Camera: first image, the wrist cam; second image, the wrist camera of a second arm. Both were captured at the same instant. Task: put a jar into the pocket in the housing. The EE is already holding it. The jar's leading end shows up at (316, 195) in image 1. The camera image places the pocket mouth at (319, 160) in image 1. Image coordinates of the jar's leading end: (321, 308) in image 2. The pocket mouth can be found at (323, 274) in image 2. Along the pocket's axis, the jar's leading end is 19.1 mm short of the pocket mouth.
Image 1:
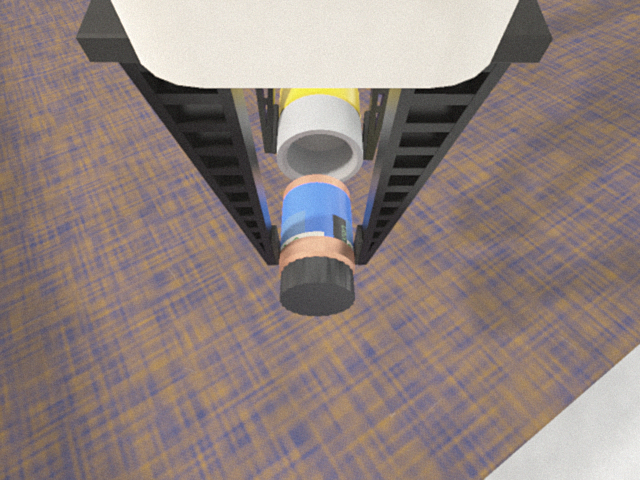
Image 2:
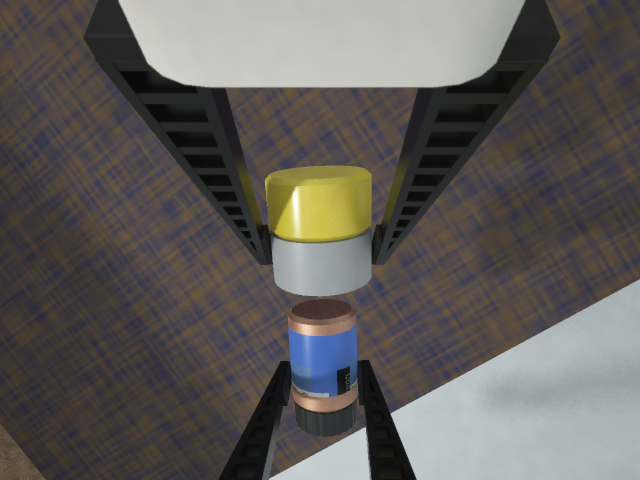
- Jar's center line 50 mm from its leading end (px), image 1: (317, 282)
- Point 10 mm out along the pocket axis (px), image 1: (320, 176)
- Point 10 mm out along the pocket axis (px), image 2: (324, 294)
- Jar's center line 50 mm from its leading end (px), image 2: (325, 401)
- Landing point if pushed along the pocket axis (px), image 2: (319, 272)
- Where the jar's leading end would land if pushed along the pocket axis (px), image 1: (316, 165)
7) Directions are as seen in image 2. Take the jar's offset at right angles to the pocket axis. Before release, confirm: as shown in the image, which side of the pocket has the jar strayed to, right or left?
Left
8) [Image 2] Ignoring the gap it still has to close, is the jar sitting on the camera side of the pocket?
No
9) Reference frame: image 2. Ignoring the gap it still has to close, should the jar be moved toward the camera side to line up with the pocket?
Yes
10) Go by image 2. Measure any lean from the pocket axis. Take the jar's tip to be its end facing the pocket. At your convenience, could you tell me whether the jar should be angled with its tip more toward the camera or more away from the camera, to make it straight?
Toward
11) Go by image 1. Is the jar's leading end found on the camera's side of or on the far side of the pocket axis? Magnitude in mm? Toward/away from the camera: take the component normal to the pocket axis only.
Far side, 3 mm
